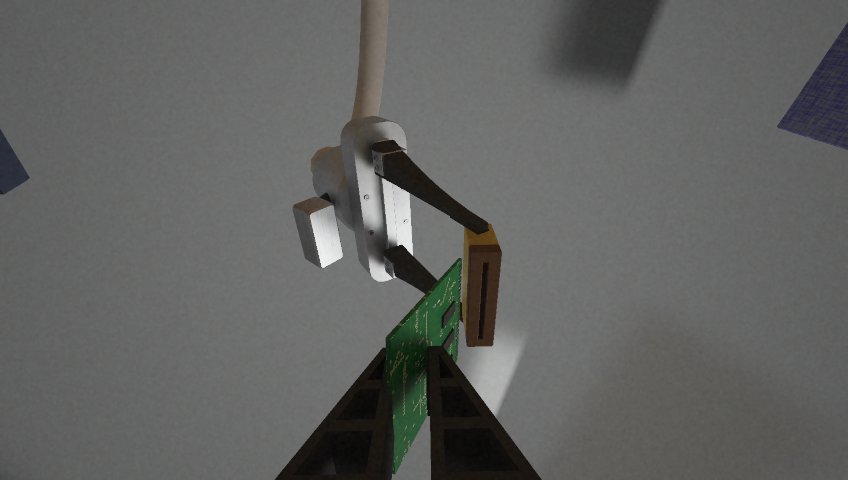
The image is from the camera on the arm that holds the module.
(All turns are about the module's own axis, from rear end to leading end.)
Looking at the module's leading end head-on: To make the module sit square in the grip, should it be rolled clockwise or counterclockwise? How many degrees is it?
Clockwise, 2°
